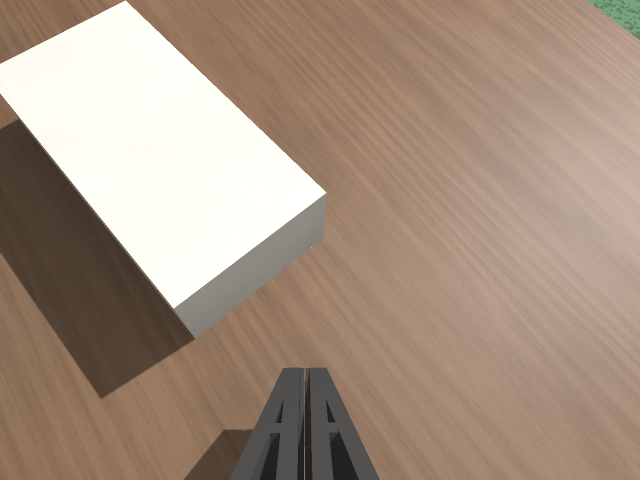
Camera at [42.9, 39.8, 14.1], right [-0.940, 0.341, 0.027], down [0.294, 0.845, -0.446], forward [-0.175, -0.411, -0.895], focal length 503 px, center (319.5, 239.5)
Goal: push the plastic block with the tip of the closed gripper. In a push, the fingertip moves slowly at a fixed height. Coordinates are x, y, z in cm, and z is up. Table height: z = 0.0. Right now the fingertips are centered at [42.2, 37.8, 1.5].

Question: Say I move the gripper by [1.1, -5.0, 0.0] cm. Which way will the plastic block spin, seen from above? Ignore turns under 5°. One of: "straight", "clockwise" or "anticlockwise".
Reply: straight

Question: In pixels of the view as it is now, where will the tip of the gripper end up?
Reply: [208, 235]

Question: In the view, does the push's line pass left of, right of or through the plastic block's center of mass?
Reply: Through it
